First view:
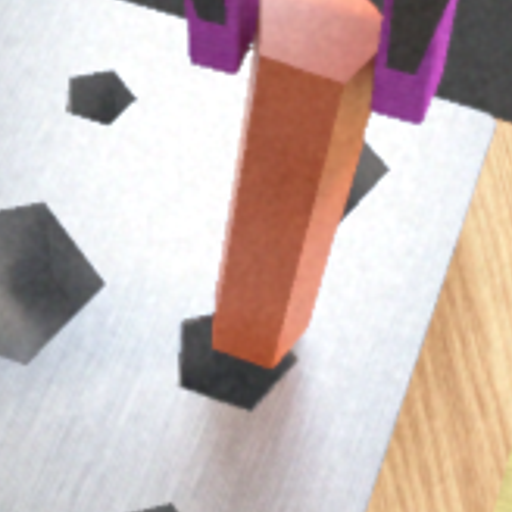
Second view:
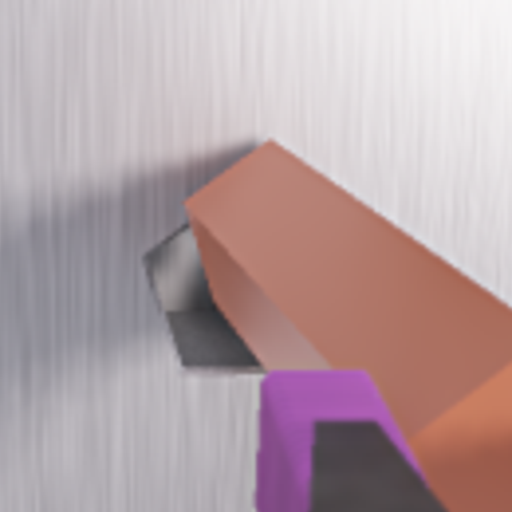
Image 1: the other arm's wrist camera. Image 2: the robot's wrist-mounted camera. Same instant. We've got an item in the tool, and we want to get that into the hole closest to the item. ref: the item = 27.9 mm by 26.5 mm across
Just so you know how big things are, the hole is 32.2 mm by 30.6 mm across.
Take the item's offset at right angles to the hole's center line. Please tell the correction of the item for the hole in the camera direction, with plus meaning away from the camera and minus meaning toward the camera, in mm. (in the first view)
-9.7 mm

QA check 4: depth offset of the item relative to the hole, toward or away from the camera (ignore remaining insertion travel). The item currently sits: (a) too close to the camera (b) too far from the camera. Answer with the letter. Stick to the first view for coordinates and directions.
b

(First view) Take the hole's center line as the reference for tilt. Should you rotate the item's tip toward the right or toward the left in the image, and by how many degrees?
Toward the right, 2°

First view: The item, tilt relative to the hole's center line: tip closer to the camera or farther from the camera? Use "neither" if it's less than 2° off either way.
neither

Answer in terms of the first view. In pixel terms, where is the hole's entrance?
[232, 356]

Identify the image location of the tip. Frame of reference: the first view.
[256, 323]

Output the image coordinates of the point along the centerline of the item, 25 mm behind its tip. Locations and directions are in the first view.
[267, 273]

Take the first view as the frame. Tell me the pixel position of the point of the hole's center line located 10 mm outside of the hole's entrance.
[234, 337]

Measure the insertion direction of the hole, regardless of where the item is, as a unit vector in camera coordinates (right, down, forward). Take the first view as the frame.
[-0.05, 0.43, 0.90]

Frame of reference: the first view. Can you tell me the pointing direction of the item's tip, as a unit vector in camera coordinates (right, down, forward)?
[-0.08, 0.41, 0.91]

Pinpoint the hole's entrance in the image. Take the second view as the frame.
[245, 288]

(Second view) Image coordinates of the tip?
[268, 228]

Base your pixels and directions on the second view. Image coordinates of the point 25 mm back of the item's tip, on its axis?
[307, 265]

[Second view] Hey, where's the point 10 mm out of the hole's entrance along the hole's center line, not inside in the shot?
[256, 303]

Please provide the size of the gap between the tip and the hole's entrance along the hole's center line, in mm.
2.7

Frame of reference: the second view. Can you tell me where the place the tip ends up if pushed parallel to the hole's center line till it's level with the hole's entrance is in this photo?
[265, 224]

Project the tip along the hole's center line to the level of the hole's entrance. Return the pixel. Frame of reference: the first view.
[255, 328]

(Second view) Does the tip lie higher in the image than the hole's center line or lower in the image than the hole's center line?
higher

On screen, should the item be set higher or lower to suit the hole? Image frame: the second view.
lower
